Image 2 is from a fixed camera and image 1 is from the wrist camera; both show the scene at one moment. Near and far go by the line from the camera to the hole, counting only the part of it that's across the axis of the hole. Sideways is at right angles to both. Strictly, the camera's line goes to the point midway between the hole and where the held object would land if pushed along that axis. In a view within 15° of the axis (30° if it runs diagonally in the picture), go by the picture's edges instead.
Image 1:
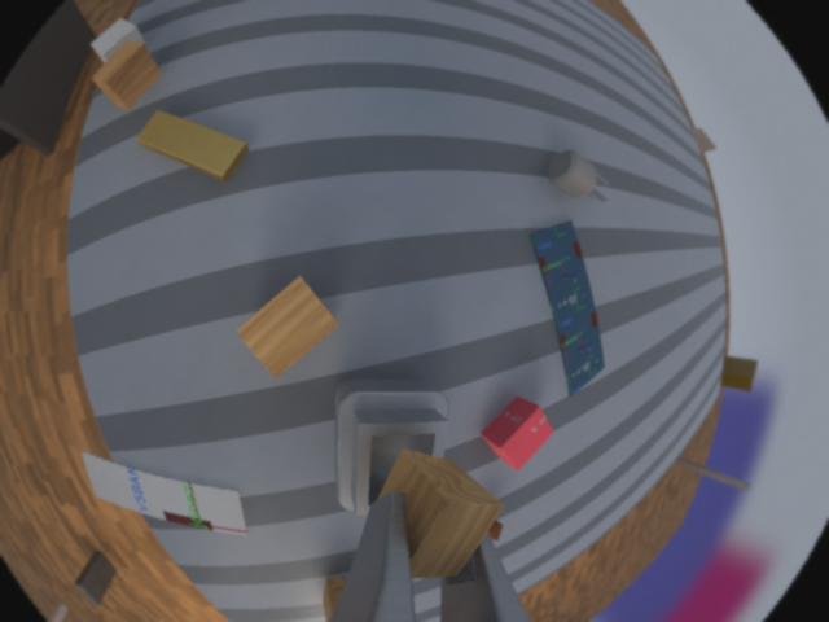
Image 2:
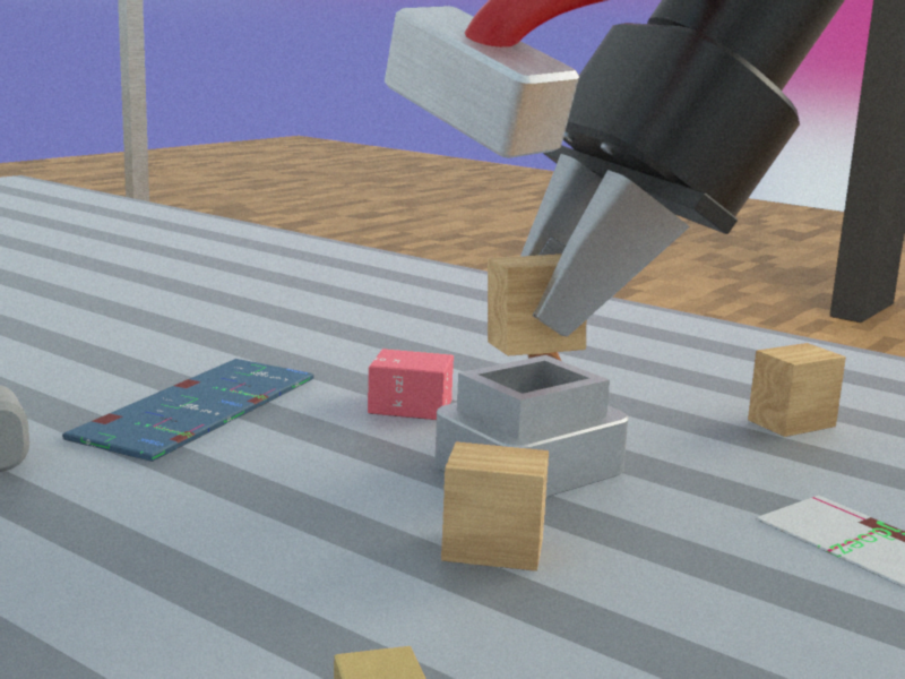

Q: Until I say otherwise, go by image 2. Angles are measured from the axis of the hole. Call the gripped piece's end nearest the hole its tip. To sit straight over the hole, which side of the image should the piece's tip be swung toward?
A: Left
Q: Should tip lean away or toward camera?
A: away
